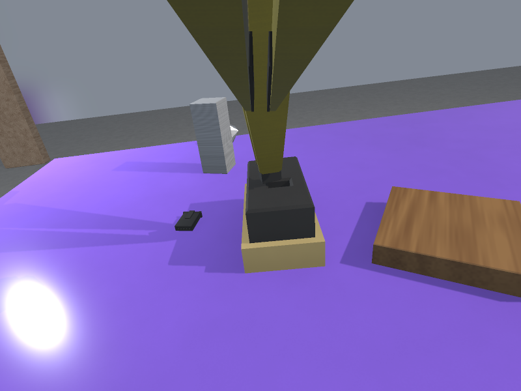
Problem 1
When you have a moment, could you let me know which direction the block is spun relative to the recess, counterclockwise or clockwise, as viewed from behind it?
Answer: Counterclockwise

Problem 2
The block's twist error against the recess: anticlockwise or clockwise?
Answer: The twist error is anticlockwise.

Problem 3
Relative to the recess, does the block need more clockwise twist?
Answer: Yes.

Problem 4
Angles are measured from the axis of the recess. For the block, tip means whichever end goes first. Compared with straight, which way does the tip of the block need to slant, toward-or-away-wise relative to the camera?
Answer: Toward the camera

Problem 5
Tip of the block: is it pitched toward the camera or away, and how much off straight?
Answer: Away, 12°

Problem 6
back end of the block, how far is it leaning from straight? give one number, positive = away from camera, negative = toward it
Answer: -12°

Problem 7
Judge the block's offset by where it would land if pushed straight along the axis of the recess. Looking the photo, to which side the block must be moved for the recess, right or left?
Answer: Right
